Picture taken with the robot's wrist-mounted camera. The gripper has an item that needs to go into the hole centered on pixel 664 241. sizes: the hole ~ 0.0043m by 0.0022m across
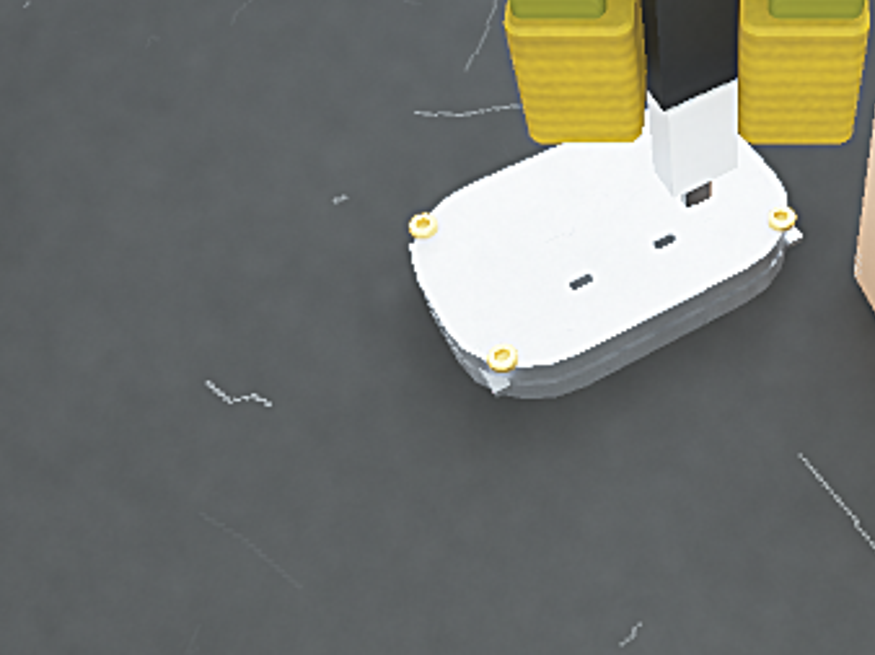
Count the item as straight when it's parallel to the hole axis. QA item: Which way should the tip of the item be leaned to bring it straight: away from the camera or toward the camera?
The tip should be leaned 5° toward the camera.
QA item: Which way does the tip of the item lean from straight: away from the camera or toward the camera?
The tip leans 5° away from the camera.
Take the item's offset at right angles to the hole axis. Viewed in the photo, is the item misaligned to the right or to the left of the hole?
Right
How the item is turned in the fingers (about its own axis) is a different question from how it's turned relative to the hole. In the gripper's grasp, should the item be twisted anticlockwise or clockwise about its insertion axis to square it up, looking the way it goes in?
Clockwise
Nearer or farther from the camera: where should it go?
farther
